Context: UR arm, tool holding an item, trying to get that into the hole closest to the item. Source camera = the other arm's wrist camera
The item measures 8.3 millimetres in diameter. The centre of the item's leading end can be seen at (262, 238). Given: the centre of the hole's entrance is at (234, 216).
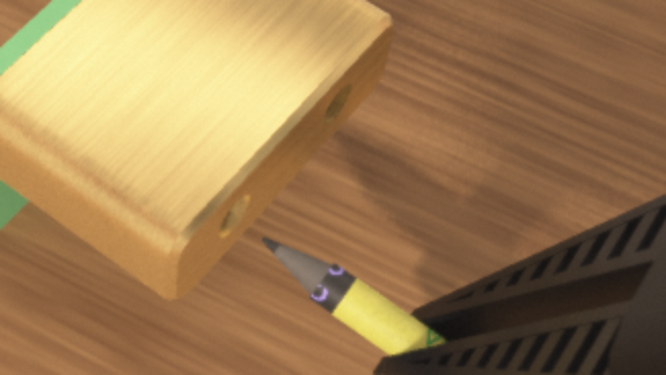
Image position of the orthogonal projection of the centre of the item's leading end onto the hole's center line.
(262, 236)
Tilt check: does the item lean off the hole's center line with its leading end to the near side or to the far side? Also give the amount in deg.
Near side, 13 degrees
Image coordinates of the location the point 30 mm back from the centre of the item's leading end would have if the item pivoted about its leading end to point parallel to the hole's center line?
(393, 328)
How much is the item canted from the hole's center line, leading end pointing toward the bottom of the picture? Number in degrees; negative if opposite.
-1
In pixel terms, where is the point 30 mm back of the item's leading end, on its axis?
(393, 331)
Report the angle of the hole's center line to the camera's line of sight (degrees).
74 degrees
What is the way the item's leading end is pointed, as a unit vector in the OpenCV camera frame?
[-0.81, -0.57, 0.14]
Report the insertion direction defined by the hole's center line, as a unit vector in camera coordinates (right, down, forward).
[-0.77, -0.53, 0.35]
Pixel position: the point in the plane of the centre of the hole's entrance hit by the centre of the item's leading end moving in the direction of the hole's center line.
(233, 218)
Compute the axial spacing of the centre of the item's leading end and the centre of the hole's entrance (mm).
6.9 mm
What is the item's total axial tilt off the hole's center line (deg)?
13 degrees
